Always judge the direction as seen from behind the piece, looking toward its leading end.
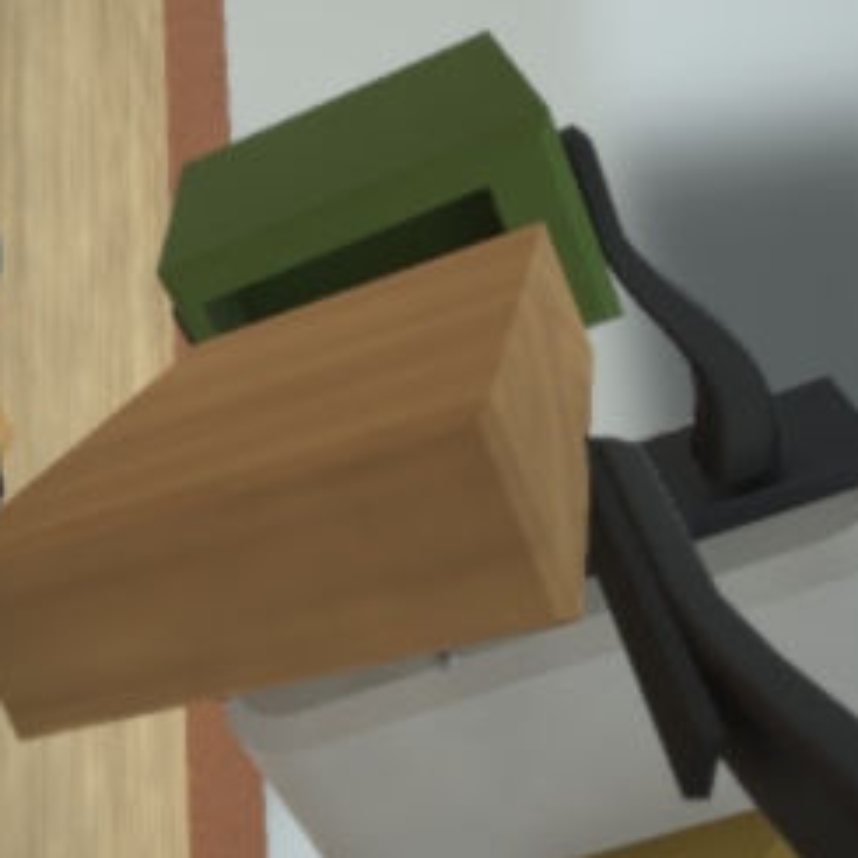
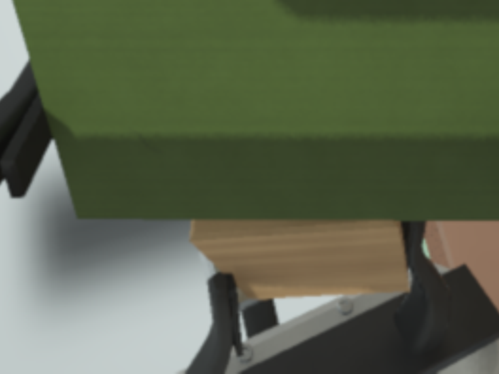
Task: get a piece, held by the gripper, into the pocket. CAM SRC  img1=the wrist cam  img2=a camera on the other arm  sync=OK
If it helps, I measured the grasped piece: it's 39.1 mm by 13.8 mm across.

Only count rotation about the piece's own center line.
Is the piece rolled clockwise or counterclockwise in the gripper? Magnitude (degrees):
Counterclockwise, 23°
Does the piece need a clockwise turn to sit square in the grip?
Yes
